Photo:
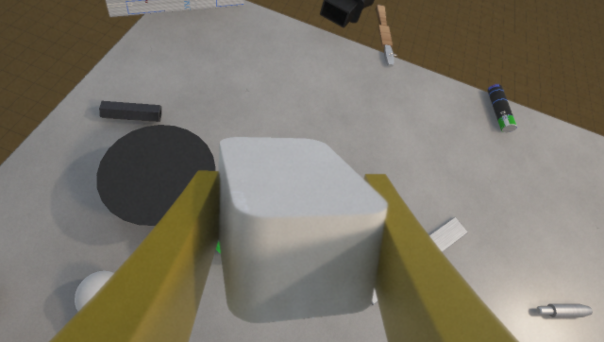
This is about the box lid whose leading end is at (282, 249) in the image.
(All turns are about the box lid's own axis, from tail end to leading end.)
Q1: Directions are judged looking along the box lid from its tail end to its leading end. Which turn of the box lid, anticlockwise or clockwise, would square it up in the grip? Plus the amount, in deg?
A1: clockwise, 14 deg

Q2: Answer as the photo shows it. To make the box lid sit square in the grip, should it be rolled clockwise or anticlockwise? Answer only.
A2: clockwise
